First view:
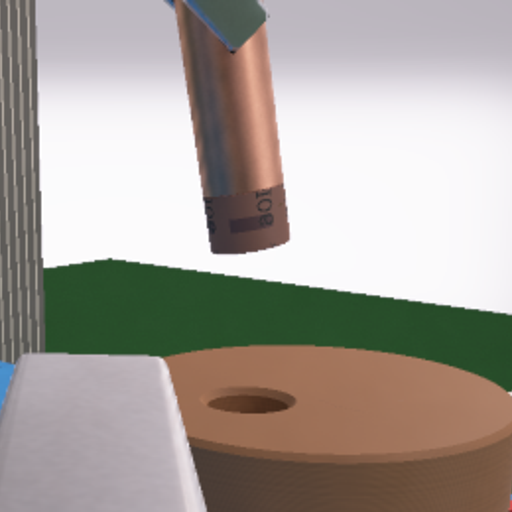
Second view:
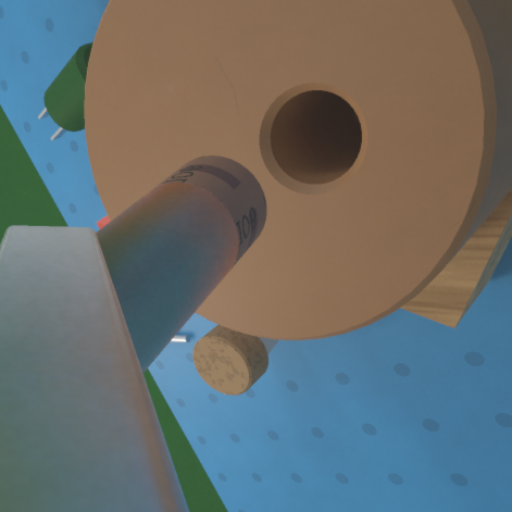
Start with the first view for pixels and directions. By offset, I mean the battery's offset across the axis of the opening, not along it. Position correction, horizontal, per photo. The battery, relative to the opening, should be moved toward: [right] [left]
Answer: Right
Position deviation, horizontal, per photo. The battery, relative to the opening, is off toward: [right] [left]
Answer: Left
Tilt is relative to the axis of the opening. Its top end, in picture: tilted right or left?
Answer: left
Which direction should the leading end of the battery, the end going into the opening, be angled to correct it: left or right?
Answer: left
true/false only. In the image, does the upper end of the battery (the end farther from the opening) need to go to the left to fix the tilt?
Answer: false
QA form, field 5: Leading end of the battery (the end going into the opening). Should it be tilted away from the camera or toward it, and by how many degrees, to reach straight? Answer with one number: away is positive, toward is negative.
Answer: -2°
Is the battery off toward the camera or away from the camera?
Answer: away from the camera
